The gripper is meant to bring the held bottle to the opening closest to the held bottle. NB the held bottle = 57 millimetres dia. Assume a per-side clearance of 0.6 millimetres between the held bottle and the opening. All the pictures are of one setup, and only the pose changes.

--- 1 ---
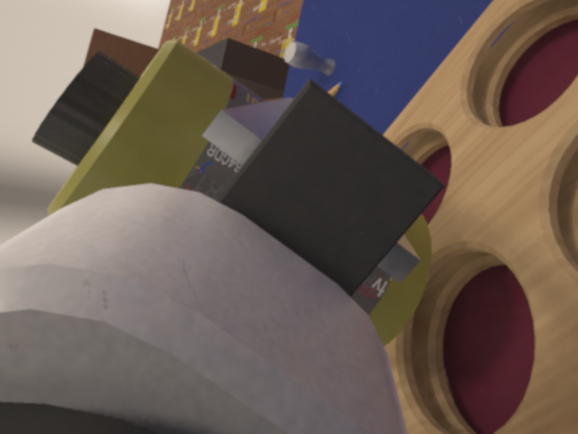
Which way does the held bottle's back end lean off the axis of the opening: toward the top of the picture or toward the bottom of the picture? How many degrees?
Up, 9°
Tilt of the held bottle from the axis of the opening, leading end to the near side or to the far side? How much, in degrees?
Far side, 6°
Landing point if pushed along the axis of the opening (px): (429, 294)

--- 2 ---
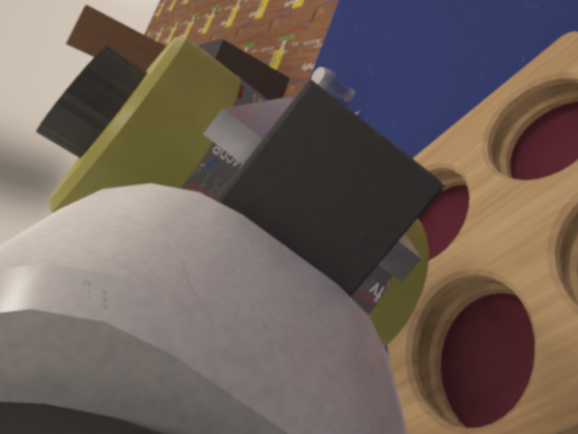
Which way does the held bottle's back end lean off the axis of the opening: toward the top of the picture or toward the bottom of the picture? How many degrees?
Up, 3°
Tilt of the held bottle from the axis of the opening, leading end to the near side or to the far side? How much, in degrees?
Far side, 1°
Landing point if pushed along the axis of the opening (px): (470, 339)

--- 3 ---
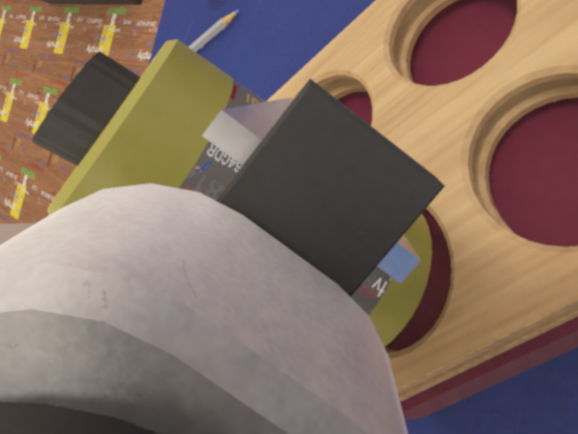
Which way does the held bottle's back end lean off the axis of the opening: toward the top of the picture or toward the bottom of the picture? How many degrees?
Up, 13°
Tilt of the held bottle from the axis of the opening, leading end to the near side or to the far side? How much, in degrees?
Near side, 17°
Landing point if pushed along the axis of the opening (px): (386, 277)

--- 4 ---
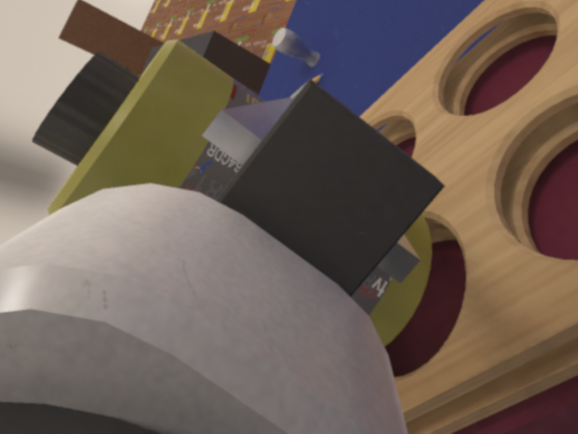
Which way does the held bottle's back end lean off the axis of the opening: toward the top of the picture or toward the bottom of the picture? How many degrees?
0°
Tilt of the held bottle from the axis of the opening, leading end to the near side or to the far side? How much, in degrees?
0°
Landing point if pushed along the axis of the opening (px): (394, 287)

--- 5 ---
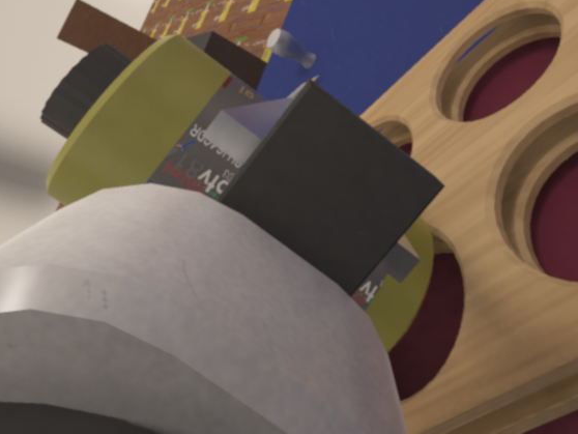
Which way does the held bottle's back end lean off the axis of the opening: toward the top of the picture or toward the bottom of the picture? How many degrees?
Up, 5°
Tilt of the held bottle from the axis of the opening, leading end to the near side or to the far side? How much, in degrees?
Near side, 9°
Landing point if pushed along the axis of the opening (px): (393, 300)

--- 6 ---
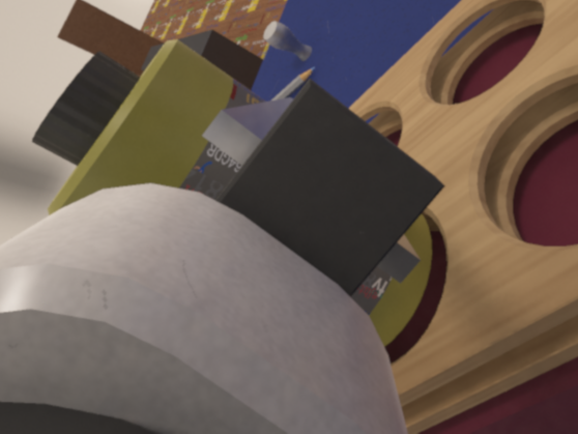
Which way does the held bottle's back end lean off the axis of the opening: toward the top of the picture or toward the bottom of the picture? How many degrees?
0°
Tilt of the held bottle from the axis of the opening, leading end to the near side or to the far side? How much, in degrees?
0°
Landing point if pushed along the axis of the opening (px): (376, 276)

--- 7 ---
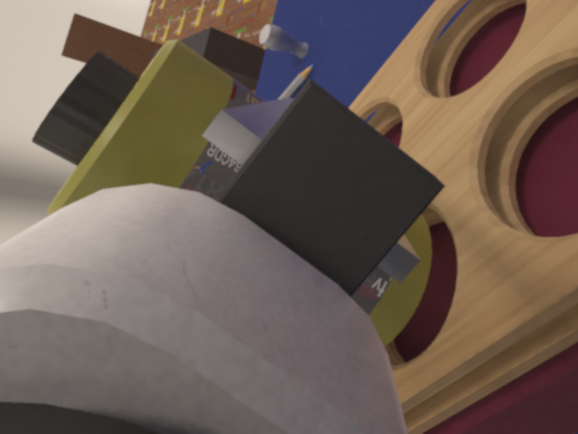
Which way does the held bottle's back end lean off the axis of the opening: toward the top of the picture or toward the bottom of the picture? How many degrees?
Up, 8°
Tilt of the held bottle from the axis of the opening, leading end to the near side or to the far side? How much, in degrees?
Far side, 3°
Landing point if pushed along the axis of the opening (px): (397, 283)

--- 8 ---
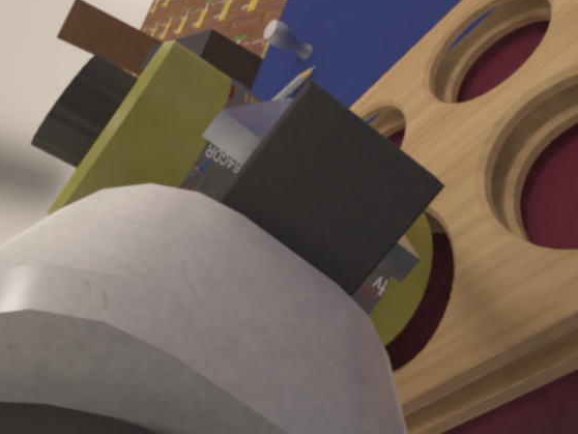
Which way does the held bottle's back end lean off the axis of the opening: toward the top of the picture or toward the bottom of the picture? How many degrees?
Down, 1°
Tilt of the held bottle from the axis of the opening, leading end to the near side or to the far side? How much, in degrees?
0°
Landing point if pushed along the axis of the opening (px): (376, 274)
